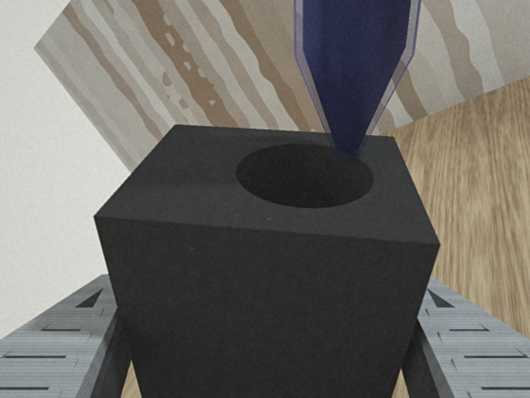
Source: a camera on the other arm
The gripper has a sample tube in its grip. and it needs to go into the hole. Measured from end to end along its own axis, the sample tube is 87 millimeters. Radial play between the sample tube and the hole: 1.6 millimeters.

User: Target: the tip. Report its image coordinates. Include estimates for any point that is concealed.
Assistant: [346, 153]
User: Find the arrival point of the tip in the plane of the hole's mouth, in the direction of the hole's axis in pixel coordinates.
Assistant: [346, 155]
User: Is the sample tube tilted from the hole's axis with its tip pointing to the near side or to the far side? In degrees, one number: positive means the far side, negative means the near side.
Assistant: -3
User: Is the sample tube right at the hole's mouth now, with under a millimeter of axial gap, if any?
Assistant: yes
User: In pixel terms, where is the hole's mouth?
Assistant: [304, 171]
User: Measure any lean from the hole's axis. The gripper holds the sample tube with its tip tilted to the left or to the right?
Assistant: The tip is tilted to the right.
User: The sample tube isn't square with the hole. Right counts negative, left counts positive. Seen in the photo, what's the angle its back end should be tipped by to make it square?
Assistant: -4°
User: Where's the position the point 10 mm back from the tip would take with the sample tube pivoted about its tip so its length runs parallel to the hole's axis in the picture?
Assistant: [356, 84]
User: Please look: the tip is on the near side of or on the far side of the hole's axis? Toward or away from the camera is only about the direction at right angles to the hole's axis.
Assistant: far side
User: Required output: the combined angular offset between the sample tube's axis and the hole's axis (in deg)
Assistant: 5
